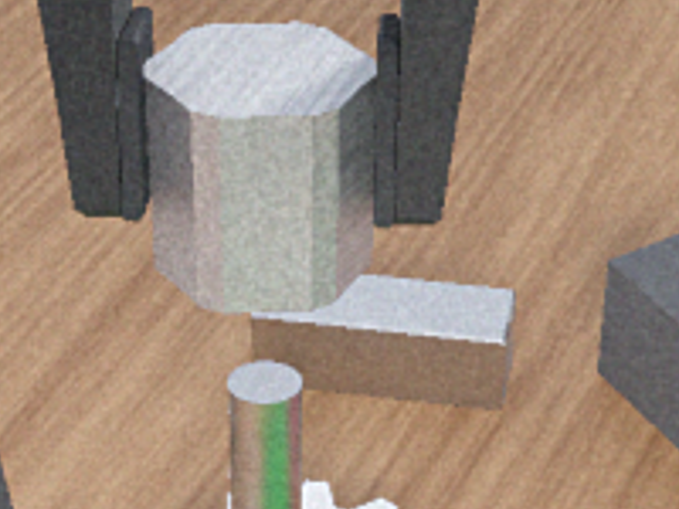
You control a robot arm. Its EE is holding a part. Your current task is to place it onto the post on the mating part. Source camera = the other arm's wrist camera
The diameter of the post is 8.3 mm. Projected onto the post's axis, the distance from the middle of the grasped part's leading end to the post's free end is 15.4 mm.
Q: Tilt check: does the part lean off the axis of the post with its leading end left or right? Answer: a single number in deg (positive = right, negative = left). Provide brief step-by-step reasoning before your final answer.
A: Leading end at (263, 260)
20 mm back along its center line: (261, 85)
If it were straight, that would be at (261, 85)
The difference has a component of 0.0 px left
At about 10.06 px/mm, that's 0.0 / 10.06 = 0.0 mm
Its back end leans asin(0.0 / 20) = 0° that way
So: 0
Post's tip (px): (264, 382)
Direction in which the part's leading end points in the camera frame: [-0.02, 0.78, 0.63]
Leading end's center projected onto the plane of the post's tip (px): (264, 382)
